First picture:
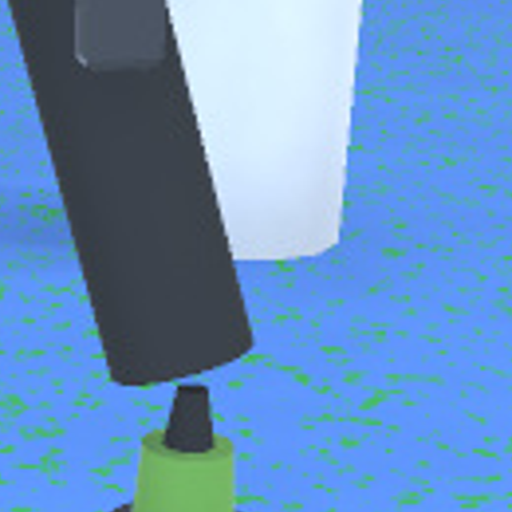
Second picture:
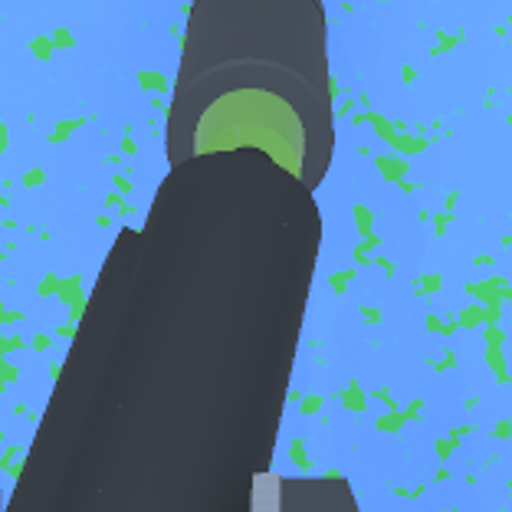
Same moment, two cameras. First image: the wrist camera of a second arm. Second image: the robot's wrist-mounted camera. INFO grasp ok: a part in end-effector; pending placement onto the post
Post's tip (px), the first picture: [192, 388]
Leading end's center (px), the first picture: [183, 362]
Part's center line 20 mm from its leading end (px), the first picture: [141, 206]
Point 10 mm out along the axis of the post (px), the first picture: [198, 310]
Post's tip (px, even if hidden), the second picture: [246, 197]
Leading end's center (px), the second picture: [237, 219]
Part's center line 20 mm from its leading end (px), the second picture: [198, 351]
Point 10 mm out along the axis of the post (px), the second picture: [243, 233]
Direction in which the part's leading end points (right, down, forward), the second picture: [0.14, -0.48, 0.87]
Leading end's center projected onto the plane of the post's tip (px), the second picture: [238, 208]
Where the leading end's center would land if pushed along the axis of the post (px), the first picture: [181, 386]

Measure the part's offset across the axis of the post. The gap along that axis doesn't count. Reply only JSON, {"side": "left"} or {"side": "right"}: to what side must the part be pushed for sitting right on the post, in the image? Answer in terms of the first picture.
{"side": "right"}

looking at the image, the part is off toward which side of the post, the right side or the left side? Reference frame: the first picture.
the left side

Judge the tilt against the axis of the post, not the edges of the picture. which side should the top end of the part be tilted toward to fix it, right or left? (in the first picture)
right

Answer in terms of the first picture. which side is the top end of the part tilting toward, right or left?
left

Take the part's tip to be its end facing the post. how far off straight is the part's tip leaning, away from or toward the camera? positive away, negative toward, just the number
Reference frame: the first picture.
-5°

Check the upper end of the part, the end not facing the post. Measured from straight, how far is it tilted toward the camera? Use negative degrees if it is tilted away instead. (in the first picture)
-5°

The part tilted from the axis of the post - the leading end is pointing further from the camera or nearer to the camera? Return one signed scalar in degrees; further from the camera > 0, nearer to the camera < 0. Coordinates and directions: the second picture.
-18

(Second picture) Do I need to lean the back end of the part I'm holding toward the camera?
Yes.

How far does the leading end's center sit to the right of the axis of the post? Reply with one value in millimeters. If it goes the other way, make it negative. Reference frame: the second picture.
-0.7

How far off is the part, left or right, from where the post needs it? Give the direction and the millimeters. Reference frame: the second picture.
0.7 mm left
